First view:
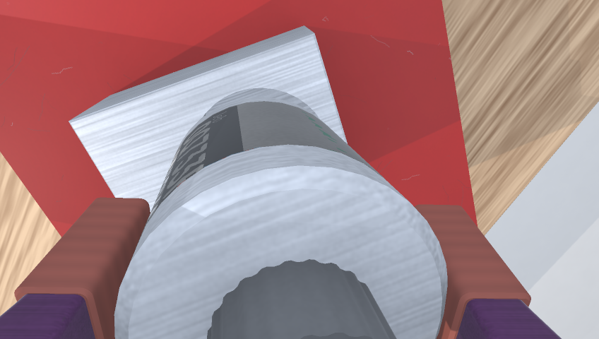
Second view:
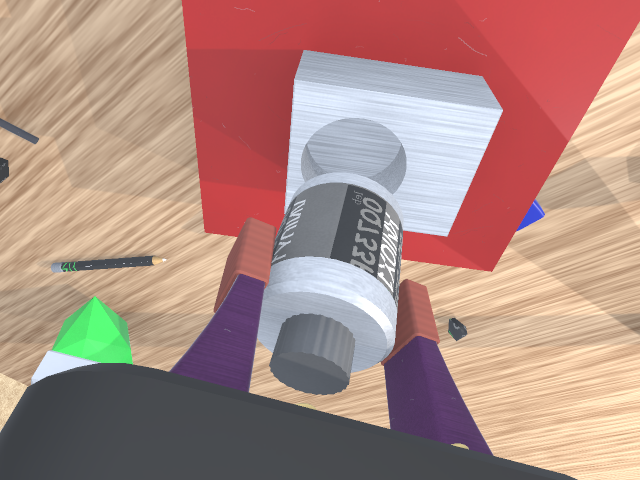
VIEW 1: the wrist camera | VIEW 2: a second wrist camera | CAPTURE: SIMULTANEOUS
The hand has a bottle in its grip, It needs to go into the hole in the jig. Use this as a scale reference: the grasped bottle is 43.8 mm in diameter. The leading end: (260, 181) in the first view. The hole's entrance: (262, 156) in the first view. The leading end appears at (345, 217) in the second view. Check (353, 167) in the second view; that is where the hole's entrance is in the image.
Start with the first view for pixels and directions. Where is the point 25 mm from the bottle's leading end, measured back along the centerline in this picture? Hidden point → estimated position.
(271, 227)
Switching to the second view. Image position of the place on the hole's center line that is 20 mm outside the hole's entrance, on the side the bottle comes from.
(352, 194)
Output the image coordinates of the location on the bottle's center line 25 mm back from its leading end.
(334, 264)
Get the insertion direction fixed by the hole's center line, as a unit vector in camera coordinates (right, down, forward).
[0.07, -0.67, 0.74]
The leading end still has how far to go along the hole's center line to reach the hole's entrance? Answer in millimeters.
29.3 mm
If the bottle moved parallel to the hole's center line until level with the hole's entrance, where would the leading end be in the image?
(347, 175)
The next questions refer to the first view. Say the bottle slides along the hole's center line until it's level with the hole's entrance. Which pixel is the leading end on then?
(262, 142)
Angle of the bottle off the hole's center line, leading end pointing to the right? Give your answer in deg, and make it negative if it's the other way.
-5
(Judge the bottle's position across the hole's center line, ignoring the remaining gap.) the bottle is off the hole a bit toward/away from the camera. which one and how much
toward, 4.8 mm
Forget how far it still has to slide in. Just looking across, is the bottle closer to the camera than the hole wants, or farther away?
closer
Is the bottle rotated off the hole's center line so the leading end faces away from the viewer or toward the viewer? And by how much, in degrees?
5° away
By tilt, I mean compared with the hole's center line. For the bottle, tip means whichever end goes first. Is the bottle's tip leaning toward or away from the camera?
It's leaning away from the camera.
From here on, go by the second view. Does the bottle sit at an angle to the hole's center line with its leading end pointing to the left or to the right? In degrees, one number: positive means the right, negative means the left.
+7
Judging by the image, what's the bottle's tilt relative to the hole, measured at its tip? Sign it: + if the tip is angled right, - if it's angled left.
7°
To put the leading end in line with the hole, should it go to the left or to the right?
right
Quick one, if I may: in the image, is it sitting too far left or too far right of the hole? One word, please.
left
